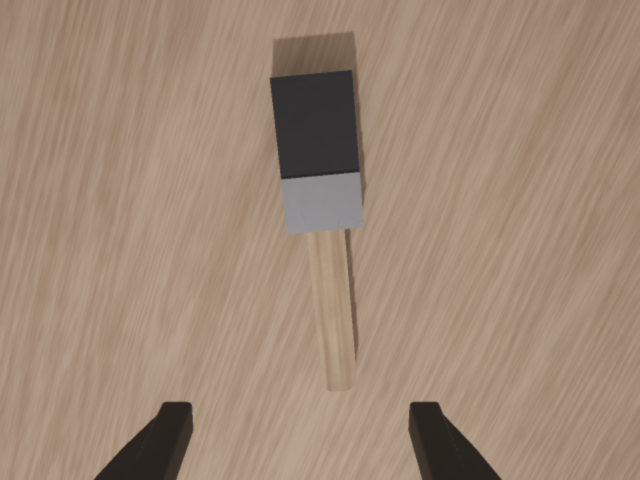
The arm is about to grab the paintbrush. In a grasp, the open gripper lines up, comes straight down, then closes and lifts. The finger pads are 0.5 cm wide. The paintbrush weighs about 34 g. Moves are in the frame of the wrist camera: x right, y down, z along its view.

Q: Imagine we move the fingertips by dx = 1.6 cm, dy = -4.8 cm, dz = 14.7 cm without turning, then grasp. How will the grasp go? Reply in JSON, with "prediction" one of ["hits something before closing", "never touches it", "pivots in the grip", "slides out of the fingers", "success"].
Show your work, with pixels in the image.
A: Open fingertips: (295, 221) and (392, 221)
Their height above the table: 0.4 cm
Way in: a finger hits the paintbrush at (286, 232).
Answer: {"prediction": "hits something before closing"}

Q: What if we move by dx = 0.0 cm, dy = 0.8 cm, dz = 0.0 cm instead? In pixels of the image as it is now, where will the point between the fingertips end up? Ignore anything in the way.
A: (301, 451)

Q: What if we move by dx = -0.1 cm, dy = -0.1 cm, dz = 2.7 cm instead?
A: (299, 382)

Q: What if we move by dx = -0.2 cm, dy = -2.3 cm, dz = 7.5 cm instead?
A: (302, 284)
